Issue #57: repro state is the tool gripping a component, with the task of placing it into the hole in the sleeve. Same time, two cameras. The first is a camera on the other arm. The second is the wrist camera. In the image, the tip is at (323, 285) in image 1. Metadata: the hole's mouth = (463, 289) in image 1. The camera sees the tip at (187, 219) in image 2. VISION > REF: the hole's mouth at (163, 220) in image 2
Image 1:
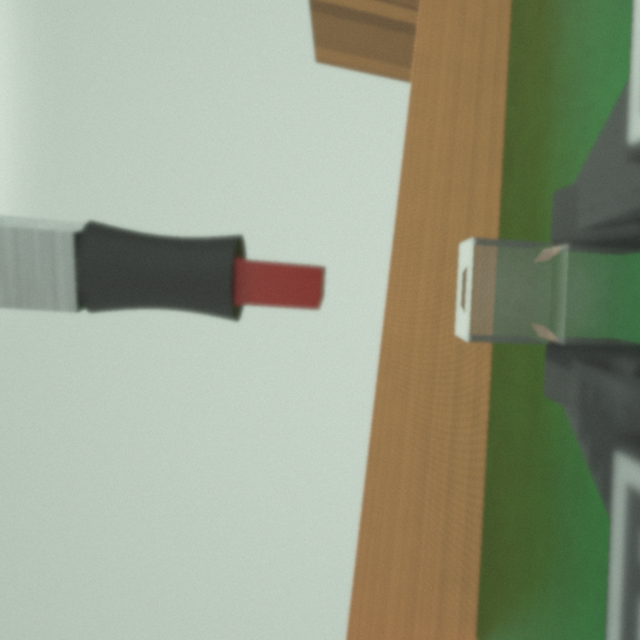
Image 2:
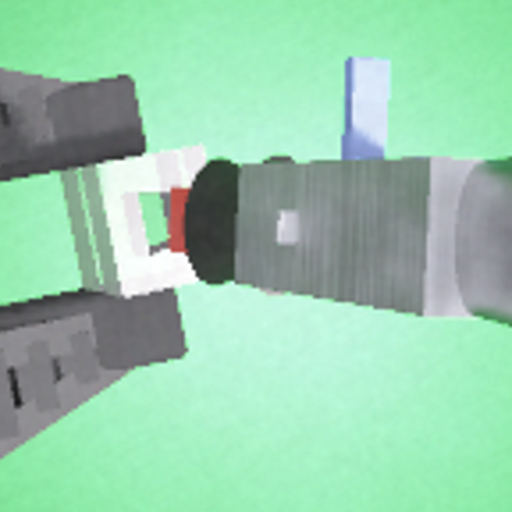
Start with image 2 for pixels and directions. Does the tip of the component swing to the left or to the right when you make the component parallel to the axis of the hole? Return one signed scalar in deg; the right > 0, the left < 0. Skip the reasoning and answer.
4
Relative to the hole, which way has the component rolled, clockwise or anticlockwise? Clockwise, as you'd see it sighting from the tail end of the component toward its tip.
clockwise
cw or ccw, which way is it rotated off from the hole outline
cw
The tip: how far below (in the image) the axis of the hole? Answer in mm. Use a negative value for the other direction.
0
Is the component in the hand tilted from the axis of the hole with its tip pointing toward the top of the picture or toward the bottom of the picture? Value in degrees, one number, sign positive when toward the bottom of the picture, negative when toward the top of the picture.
-1
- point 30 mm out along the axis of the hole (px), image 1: (170, 275)
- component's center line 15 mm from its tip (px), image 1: (165, 273)
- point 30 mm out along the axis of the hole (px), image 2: (250, 219)
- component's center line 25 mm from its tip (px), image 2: (295, 226)
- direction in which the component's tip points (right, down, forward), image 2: [-0.43, -0.01, 0.90]
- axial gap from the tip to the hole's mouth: 15 mm
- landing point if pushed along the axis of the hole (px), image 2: (148, 220)
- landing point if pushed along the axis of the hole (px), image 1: (465, 291)
